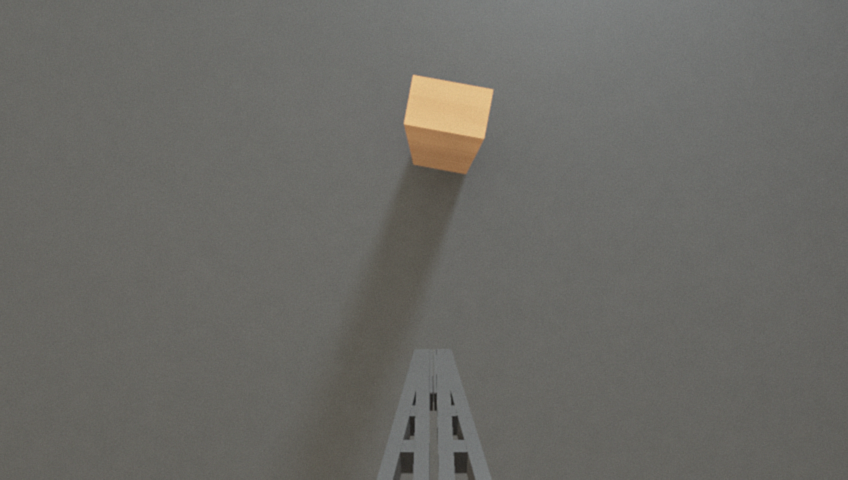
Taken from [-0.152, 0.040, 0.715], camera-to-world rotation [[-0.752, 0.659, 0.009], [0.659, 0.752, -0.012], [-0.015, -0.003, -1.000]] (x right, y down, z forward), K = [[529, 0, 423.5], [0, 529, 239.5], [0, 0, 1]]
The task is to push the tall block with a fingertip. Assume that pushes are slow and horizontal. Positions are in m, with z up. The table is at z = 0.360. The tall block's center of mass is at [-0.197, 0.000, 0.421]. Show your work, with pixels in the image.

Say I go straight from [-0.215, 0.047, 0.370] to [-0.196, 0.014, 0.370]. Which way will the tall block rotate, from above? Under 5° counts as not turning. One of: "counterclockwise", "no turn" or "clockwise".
Center of mass: [445, 134]
Path: [511, 187] to [456, 168]
Looking along the push, its line passes 0.008 m left of the center of mass.
Pushing on the left turns it clockwise.
Answer: clockwise
